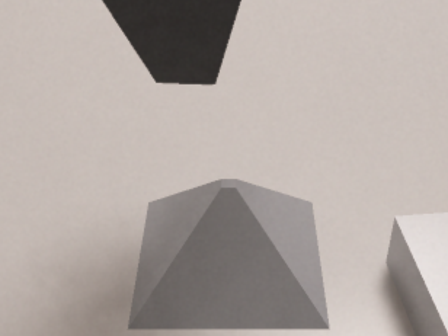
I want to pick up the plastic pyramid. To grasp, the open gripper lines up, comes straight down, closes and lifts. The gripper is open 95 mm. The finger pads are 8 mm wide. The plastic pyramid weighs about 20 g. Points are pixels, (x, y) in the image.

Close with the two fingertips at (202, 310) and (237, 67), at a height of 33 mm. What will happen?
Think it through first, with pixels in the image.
Way in: clear.
Between the pads: nothing. They close 7 mm short of it.
Answer: The fingers miss it, and close on air.
